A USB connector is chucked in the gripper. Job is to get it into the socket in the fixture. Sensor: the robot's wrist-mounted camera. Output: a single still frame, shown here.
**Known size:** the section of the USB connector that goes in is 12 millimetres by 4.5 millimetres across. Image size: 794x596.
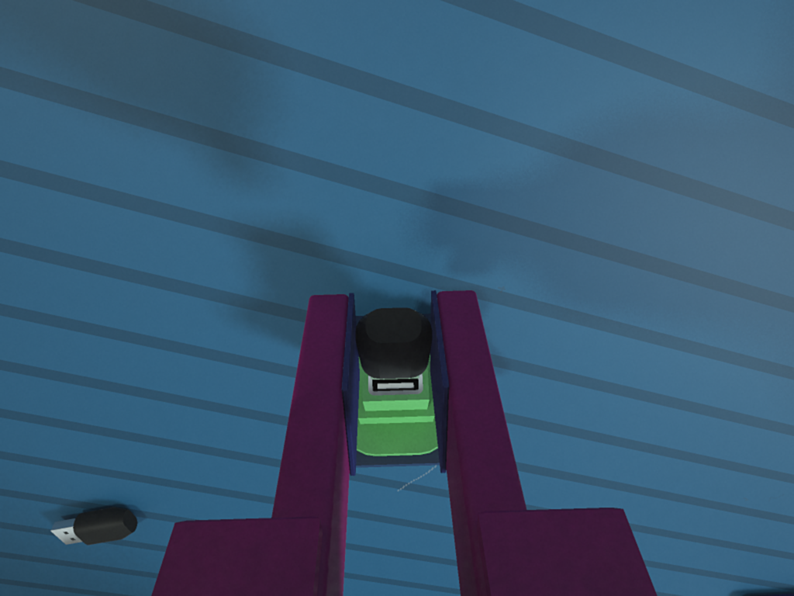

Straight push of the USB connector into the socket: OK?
Yes. It's lined up and straight, so slide it straight in.
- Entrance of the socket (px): (395, 381)
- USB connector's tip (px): (394, 370)
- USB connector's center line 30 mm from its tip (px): (393, 332)
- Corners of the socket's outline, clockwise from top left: (372, 373), (418, 372), (418, 390), (372, 391)
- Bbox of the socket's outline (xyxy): [372, 372, 418, 391]
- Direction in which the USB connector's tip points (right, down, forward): [0.01, 0.37, 0.93]
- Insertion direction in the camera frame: [0.01, 0.37, 0.93]
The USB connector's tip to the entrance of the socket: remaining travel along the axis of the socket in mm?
Can't tell exactly from nearly end-on: roughly 0 to 15 mm. A look from the side would settle it.
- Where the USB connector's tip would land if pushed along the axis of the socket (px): (395, 381)
